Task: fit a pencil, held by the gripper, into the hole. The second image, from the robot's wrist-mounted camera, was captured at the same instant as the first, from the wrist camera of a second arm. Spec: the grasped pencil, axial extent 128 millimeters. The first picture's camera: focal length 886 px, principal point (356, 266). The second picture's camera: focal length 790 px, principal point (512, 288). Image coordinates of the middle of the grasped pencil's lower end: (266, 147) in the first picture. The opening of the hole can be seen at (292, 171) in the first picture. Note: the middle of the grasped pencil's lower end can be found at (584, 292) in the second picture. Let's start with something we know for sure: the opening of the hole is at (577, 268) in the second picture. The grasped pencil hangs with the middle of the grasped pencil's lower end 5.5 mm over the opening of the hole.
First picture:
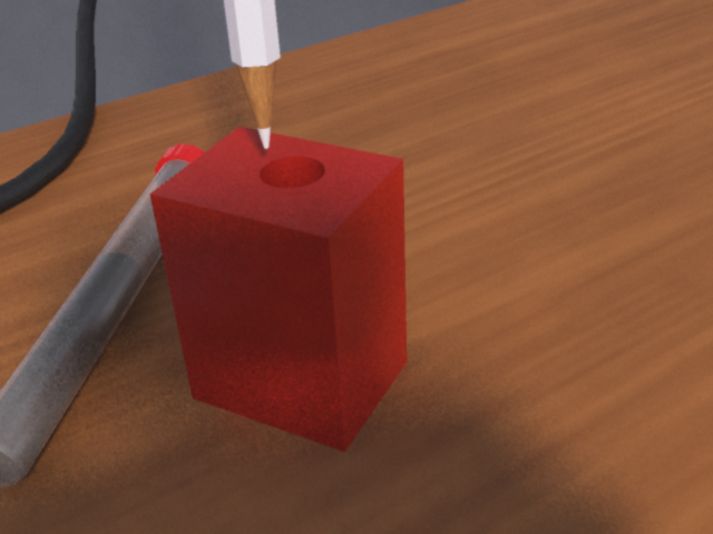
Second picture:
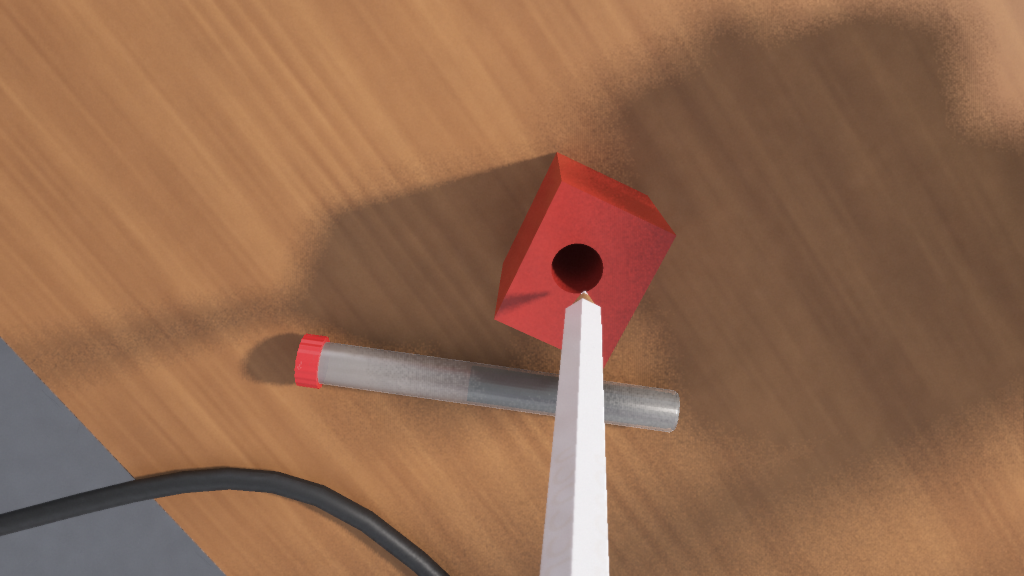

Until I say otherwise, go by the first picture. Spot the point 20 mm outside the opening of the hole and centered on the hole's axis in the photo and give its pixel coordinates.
(281, 61)
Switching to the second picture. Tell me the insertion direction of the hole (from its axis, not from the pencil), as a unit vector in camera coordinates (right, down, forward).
[0.03, -0.30, 0.95]
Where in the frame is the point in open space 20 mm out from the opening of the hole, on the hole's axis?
(582, 296)
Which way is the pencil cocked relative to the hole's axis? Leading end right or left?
Right
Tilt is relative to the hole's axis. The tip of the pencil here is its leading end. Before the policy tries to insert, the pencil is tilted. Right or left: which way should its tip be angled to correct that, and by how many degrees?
Left, 4 degrees
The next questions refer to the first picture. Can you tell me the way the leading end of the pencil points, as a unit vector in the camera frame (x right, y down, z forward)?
[0.06, 0.85, 0.52]
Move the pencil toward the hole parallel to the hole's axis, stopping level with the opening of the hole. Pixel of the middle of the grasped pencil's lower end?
(269, 176)
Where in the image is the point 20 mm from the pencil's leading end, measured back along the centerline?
(252, 29)
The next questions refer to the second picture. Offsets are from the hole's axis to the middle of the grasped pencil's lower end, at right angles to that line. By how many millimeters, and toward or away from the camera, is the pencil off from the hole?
4 mm away from the camera.
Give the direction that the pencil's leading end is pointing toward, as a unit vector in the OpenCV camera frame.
[0.10, -0.30, 0.95]
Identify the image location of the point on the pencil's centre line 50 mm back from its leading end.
(581, 394)
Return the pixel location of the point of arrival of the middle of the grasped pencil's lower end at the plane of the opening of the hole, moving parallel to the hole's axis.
(582, 285)
